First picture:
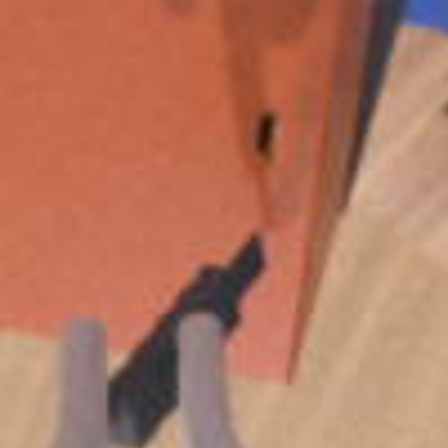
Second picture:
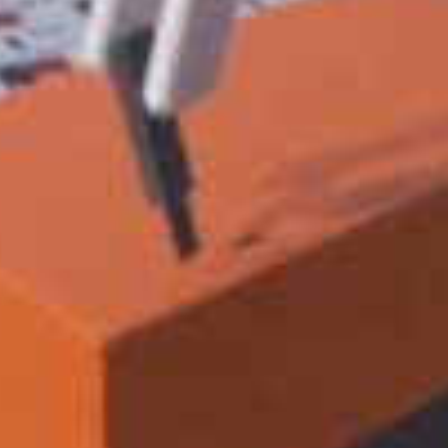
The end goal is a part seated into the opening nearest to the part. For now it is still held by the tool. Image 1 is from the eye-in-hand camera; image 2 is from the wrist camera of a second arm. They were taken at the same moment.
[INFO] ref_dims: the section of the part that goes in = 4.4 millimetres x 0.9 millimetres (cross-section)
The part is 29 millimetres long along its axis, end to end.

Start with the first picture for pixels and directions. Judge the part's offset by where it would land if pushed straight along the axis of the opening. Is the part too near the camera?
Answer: No

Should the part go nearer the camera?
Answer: Yes

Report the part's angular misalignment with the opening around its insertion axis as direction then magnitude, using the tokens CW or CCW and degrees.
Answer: CCW 15

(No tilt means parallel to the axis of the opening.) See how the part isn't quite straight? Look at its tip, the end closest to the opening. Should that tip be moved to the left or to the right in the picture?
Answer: Left

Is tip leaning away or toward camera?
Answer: toward
